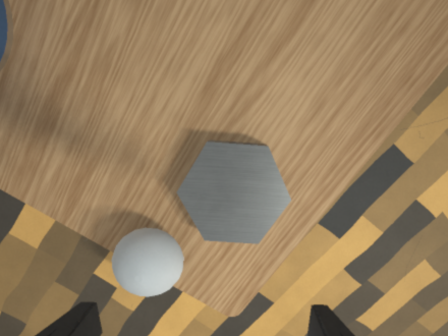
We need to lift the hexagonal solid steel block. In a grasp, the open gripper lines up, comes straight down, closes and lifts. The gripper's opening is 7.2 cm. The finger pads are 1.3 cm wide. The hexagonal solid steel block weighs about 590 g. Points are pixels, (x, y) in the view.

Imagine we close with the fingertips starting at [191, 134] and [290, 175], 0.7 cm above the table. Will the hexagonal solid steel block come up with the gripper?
No.
